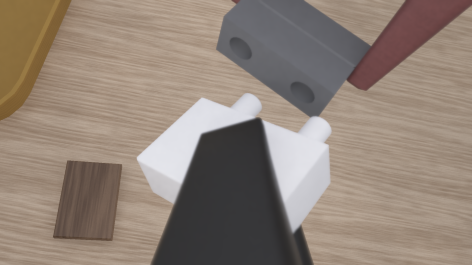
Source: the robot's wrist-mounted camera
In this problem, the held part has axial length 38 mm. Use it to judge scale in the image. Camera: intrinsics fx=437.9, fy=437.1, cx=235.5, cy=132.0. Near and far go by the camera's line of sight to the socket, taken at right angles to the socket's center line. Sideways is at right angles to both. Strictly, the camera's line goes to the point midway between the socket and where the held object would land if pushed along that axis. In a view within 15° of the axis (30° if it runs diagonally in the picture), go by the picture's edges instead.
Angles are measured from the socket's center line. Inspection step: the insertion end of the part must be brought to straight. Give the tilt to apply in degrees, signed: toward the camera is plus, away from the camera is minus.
3°
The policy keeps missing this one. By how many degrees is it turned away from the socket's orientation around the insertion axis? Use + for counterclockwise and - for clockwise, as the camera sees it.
28°
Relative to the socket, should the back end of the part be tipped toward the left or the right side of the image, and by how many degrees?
Toward the right side, 3 degrees
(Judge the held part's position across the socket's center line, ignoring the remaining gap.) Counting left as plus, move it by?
11.3 mm
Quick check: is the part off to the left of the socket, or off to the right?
It's off to the right.
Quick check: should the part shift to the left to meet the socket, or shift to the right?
It should shift to the left.
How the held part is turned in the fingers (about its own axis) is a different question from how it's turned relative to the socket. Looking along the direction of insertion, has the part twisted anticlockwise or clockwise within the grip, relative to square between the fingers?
clockwise
